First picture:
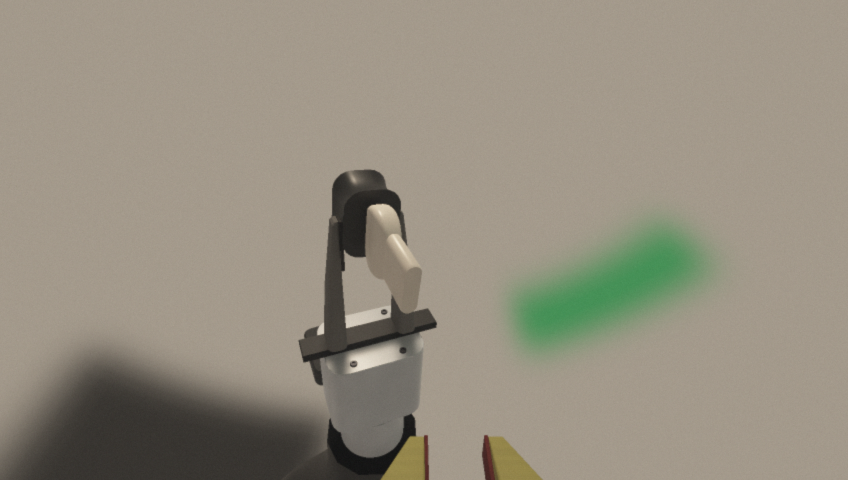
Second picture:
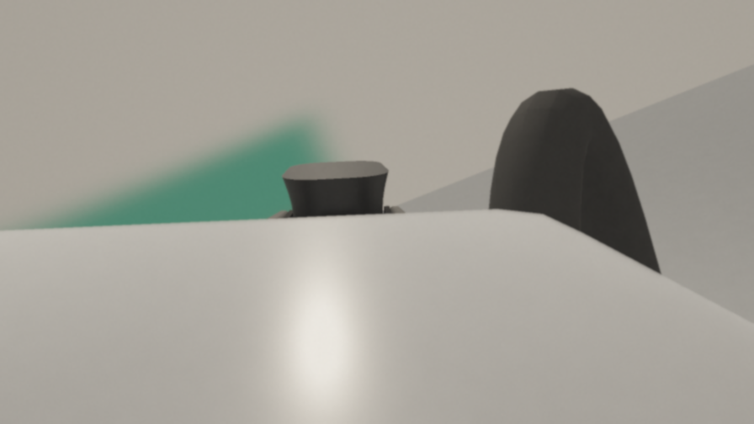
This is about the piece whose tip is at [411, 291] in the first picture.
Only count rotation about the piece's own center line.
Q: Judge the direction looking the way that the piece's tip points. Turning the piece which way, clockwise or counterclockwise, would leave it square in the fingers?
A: Clockwise

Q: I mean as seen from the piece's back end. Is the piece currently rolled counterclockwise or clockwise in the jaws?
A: Counterclockwise

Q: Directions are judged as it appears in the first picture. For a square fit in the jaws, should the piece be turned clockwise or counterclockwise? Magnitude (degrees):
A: Counterclockwise, 4°
